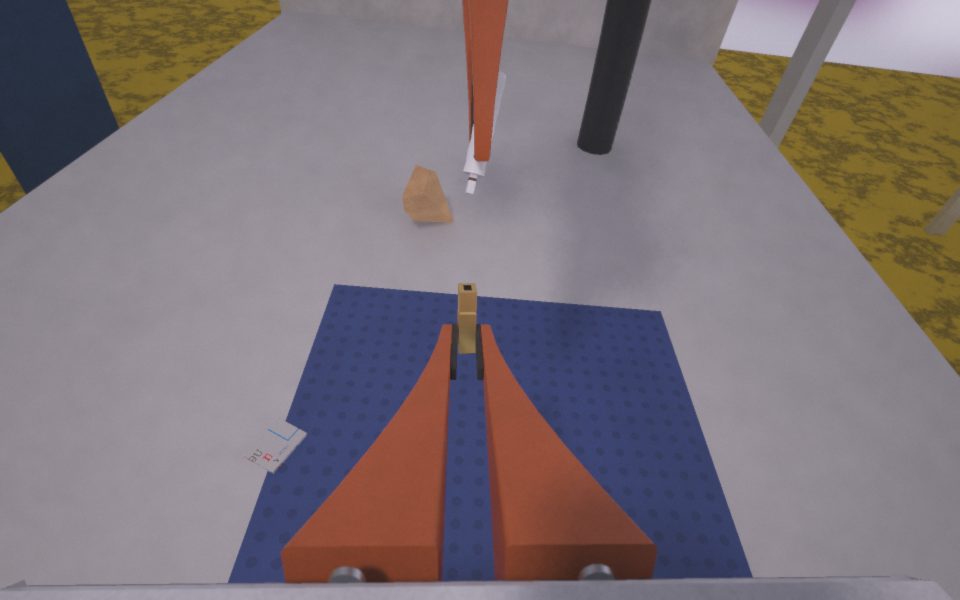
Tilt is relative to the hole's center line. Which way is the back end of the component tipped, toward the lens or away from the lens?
Away from the lens
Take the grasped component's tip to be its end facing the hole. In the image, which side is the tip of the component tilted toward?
Left
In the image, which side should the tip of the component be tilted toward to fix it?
Right
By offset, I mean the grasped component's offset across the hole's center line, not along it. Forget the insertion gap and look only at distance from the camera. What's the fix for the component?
Move it toward the camera.
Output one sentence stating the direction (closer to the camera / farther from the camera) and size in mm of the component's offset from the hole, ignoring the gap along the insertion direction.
The component is 5 mm farther from the camera.
